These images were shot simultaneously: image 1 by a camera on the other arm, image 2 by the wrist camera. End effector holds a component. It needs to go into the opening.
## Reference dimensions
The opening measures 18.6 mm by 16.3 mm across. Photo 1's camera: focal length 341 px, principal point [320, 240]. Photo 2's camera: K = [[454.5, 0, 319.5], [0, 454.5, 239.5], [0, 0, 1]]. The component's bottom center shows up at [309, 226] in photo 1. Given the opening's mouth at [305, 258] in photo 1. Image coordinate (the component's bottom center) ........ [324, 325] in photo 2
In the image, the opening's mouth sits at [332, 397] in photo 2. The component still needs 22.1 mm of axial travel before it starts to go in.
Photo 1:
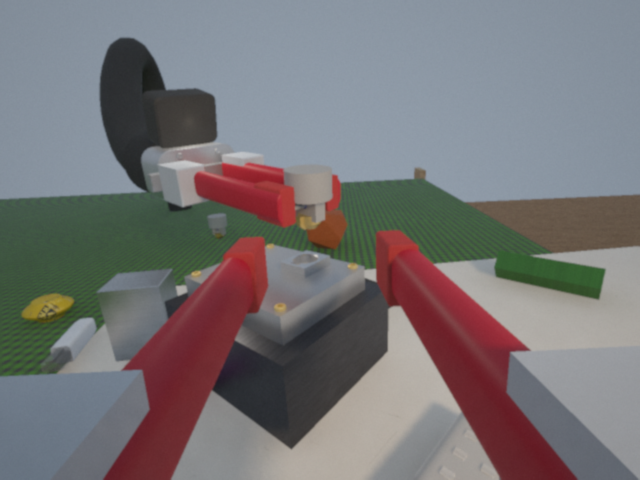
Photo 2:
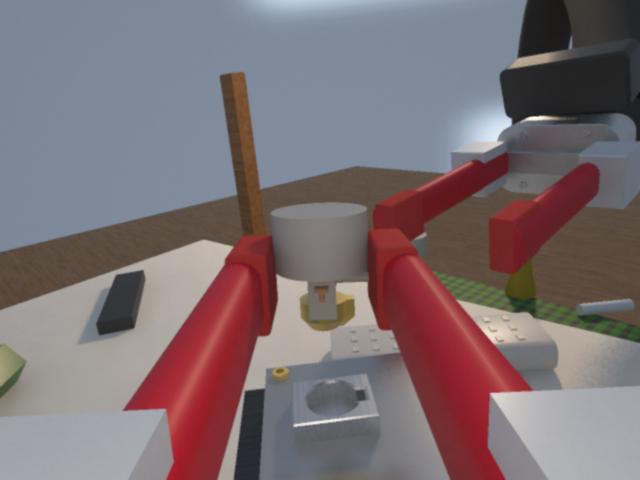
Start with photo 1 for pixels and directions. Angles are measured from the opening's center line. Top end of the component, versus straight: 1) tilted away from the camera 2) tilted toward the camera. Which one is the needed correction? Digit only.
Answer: 1
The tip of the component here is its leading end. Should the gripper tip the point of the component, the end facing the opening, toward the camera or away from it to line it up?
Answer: Toward the camera
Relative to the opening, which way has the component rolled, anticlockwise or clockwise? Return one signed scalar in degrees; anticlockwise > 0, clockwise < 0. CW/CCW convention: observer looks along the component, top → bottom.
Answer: -5
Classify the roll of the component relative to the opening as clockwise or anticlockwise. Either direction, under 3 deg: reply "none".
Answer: Clockwise
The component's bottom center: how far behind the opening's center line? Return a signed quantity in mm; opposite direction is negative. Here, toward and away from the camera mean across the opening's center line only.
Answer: -3.7
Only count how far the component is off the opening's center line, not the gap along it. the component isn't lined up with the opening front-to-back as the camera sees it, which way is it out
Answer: forward, toward the camera
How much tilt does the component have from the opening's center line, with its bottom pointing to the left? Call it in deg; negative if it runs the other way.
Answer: +2
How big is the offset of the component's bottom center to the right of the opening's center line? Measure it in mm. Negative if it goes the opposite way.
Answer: +4.3
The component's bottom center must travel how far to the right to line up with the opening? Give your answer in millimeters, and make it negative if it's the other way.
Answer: -4.3
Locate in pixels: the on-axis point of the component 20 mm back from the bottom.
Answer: [308, 195]
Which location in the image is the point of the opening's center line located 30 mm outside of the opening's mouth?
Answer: [302, 213]
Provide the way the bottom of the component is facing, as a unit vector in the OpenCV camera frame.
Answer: [0.02, 0.92, 0.39]
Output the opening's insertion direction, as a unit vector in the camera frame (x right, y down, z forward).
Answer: [0.06, 0.95, 0.30]
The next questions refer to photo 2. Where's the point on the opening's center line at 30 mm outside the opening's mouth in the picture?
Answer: [324, 310]
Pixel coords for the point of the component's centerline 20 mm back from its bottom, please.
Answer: [321, 262]
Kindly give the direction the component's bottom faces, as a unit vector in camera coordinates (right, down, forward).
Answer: [0.05, 0.97, 0.23]
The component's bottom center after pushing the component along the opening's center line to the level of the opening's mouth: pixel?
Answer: [330, 386]
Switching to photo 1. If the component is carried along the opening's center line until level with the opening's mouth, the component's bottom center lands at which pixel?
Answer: [312, 260]
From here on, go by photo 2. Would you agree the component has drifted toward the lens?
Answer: No
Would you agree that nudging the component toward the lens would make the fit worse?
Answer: No
